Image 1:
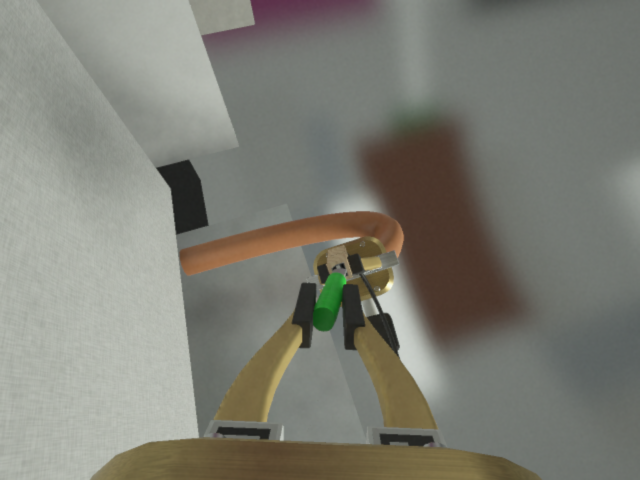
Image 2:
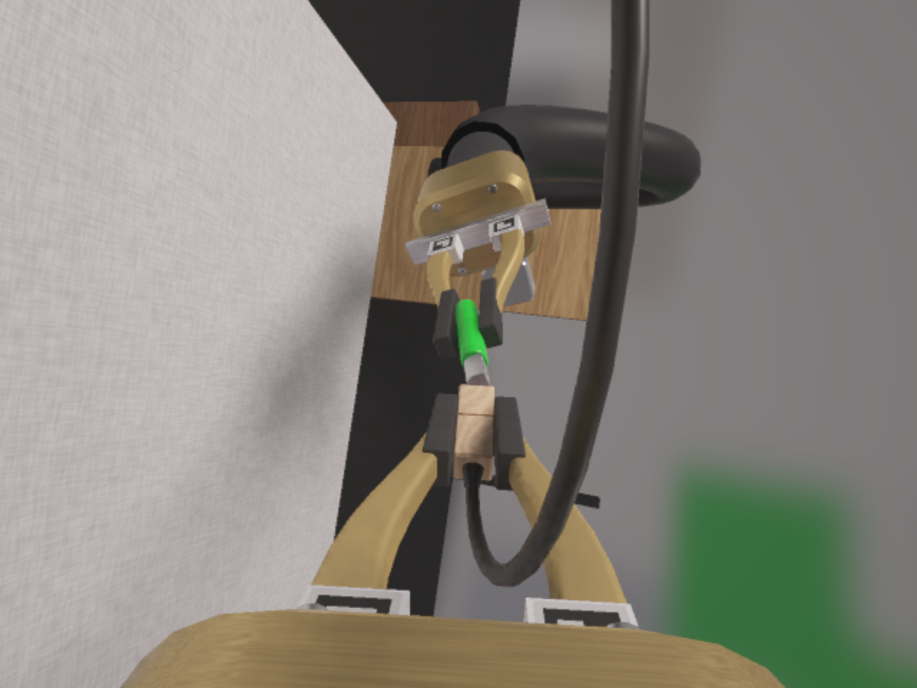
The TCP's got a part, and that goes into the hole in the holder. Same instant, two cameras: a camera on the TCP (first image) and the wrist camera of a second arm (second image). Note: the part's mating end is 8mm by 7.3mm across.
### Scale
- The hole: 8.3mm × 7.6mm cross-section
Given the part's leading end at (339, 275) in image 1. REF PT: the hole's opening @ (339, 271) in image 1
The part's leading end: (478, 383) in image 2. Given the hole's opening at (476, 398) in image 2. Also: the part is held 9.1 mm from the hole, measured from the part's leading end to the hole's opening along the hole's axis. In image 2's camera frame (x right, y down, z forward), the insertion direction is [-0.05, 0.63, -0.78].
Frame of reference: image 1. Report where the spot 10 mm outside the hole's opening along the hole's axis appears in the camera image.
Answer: (339, 277)
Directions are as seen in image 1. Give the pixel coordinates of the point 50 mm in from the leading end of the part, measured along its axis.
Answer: (324, 317)
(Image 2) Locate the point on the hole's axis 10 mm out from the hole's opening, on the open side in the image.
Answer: (477, 379)
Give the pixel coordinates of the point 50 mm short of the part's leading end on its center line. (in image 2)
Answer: (466, 311)
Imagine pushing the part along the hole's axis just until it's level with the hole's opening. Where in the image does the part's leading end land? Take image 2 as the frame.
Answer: (477, 400)
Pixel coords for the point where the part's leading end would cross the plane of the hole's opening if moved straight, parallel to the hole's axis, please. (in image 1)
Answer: (339, 269)
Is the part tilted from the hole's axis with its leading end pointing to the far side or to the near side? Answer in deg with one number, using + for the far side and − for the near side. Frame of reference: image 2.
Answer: -3
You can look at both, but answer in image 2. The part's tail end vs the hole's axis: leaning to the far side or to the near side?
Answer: far side
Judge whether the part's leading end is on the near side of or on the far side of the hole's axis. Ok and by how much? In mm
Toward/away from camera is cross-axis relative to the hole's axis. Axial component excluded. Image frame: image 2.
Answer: far side, 1 mm
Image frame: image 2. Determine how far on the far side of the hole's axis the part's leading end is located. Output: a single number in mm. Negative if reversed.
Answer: 1
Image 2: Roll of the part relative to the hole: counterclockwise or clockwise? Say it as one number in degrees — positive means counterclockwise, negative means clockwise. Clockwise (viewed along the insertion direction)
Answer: -21
